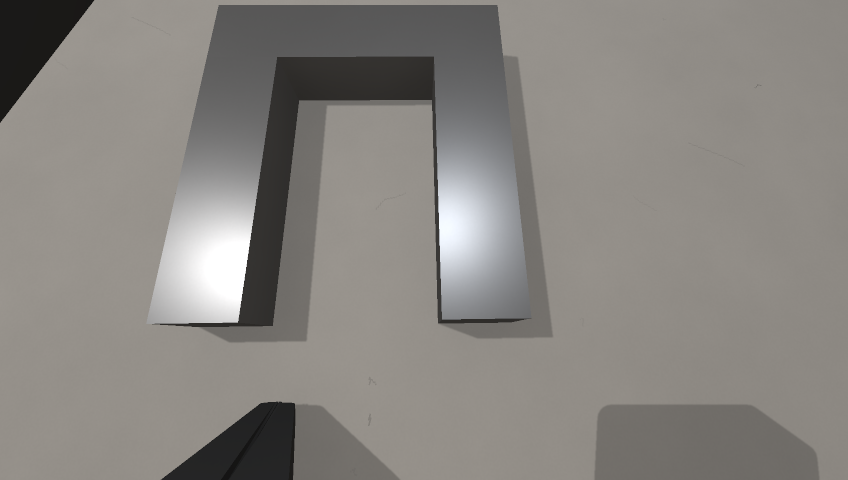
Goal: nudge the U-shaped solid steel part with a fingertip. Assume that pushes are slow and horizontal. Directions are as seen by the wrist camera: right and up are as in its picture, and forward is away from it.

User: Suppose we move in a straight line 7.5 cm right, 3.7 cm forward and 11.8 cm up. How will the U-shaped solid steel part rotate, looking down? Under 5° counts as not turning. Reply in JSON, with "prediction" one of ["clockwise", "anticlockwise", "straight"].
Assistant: {"prediction": "anticlockwise"}
